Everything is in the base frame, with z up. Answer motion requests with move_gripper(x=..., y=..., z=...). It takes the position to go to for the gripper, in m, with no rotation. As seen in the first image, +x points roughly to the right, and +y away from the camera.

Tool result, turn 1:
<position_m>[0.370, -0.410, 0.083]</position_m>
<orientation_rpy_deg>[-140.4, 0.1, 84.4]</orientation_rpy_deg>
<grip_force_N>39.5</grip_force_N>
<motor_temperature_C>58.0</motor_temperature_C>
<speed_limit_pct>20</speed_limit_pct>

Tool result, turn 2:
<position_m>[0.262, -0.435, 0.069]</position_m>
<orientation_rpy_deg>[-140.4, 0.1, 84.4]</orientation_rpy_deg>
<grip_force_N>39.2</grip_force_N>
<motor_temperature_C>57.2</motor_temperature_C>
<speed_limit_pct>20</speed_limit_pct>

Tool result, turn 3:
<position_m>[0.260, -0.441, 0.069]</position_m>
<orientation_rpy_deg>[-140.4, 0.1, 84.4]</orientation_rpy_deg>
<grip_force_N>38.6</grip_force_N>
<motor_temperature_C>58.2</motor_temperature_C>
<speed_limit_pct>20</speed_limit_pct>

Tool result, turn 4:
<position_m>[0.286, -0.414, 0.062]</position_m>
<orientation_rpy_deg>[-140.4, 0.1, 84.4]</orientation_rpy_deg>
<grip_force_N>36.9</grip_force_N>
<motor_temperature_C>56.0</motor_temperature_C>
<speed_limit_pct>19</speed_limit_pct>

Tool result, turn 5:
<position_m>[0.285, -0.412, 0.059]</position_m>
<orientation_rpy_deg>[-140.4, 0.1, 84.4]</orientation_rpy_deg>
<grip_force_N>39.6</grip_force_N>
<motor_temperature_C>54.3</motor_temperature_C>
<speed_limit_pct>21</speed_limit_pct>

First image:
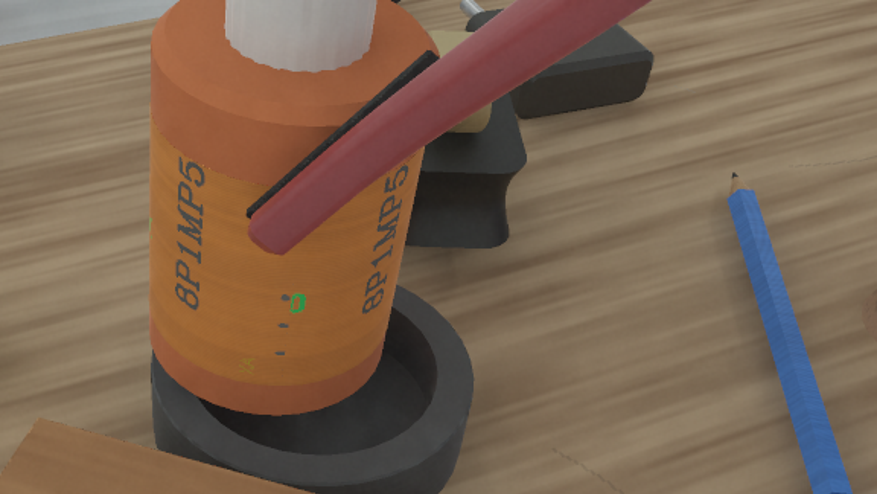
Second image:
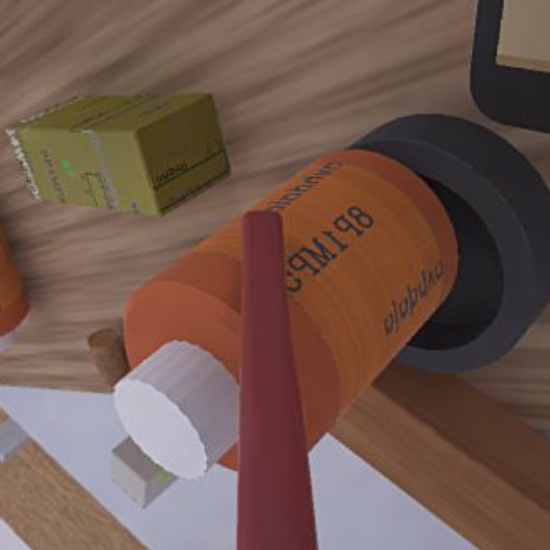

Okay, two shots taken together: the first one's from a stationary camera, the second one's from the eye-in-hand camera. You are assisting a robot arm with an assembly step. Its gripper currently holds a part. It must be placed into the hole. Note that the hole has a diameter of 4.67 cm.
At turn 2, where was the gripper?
[0.262, -0.435, 0.069]
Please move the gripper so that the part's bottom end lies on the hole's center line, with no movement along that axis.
move_gripper(x=0.294, y=-0.417, z=0.059)
